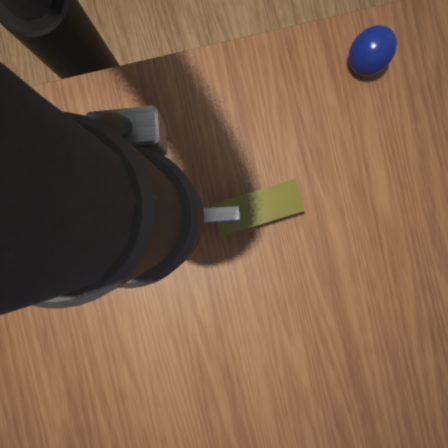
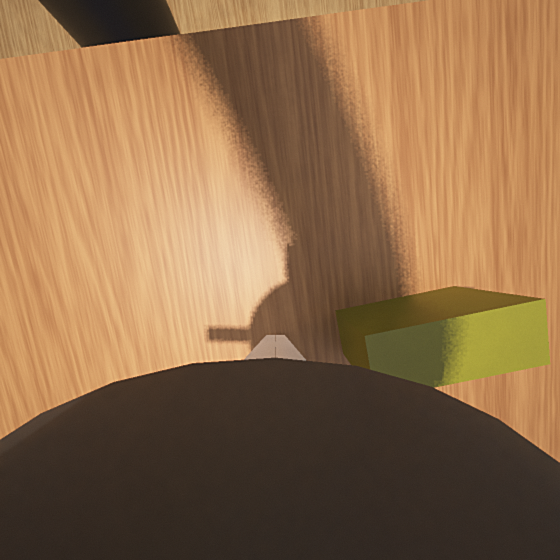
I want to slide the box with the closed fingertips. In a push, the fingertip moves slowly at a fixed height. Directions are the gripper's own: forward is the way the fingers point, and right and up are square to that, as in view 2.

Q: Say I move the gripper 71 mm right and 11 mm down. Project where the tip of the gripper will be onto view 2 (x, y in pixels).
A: (387, 359)

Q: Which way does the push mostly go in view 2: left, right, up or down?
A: right

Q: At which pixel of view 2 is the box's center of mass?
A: (422, 332)

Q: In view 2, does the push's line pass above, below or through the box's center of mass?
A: Below it

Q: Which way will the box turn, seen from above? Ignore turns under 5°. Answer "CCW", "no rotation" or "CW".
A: CCW
